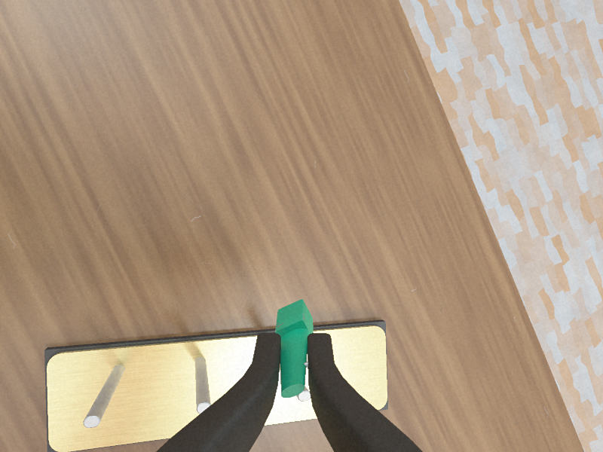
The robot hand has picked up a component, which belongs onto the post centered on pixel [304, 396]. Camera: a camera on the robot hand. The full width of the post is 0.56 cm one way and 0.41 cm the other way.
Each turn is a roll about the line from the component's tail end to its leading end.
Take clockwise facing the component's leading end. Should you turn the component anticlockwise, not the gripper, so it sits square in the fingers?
yes
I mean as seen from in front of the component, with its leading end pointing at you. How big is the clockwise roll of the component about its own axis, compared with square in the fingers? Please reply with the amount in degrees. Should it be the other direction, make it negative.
26
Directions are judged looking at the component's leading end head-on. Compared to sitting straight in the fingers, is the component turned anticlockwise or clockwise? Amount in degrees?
clockwise, 26 degrees
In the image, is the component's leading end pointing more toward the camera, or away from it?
away
